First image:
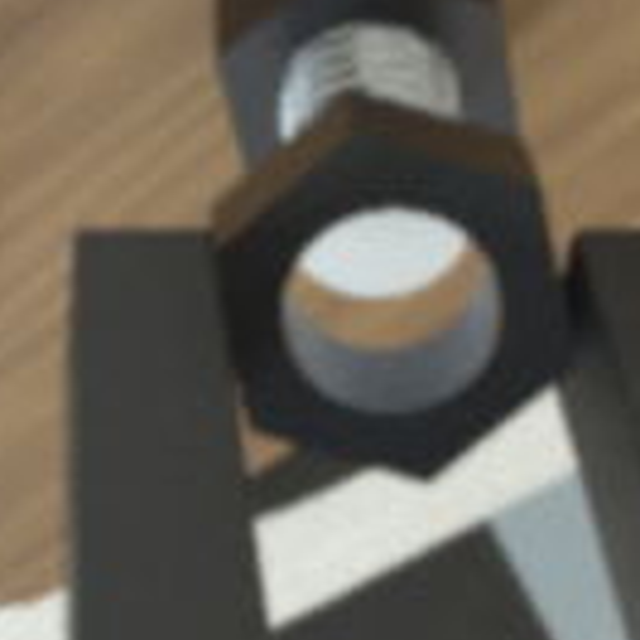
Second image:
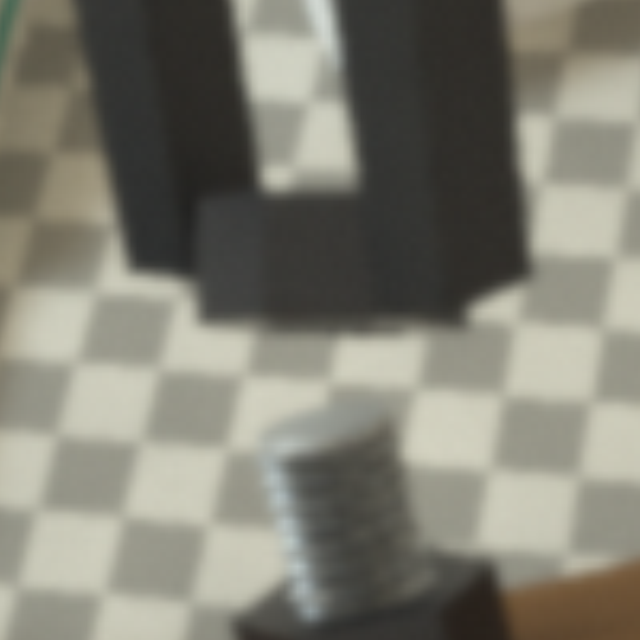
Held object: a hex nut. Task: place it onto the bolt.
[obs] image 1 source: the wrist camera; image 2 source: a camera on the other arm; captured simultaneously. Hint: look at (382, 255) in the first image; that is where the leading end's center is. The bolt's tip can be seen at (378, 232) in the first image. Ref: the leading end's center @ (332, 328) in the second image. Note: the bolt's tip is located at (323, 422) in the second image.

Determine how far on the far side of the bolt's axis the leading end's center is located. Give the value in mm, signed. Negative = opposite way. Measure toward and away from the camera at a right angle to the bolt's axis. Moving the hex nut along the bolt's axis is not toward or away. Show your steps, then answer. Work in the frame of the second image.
The second image: leading end at (332, 328), bolt at (323, 422)
The first image: leading end at (382, 255), bolt at (378, 232)
Let g be the gap along the axis, d the offset away from the second image's camera, and s the offset to the right in the second image
s ≈ 2.4 mm
In the second image it looks 7.2 mm out along the axis: 0.97 g + 0.24 d = 7.2
In the first image it looks 1.5 mm out along the axis: 0.65 g - 0.61 d - 0.47 s = 1.5
Solving: g = 6.7 mm, d = 2.8 mm
=> 2.8
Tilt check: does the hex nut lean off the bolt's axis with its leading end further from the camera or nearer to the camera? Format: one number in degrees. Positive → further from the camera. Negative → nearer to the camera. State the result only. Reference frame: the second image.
-17
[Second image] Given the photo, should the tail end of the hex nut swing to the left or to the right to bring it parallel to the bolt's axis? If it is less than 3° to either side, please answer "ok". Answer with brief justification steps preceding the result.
Leading end at (332, 328)
10 mm back along its center line: (334, 205)
If it were straight, that would be at (304, 209)
The difference has a component of 30.2 px to the right
At about 12.42 px/mm, that's 30.2 / 12.42 = 2.4 mm
Its tail end leans asin(2.4 / 10) = 14° that way, so its leading end points to the left
=> Left
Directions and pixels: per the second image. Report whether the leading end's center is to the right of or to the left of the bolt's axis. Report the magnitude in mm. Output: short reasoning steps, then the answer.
Leading end at (332, 328), bolt at (323, 422)
Gap along the axis ≈ 6.7 mm
Pushed straight on, it lands at (350, 407)
Its miss has a component of 29.6 px to the right
Scale that way ≈ 12.39 px/mm
Offset = 29.6 / 12.39 = 2.4 mm
=> Right, 2.4 mm
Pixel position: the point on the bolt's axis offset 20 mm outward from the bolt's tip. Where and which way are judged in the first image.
(395, 453)
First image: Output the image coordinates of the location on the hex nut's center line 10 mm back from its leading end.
(391, 312)
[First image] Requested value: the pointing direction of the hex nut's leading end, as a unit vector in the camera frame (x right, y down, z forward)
[0.14, -0.35, 0.93]
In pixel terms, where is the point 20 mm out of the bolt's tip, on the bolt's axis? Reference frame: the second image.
(267, 182)
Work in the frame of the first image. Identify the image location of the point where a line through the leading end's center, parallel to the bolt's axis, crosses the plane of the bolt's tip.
(377, 187)
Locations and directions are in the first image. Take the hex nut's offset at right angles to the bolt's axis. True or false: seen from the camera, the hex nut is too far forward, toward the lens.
True
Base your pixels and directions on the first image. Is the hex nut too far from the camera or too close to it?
Too close to the camera, by 3.7 mm.
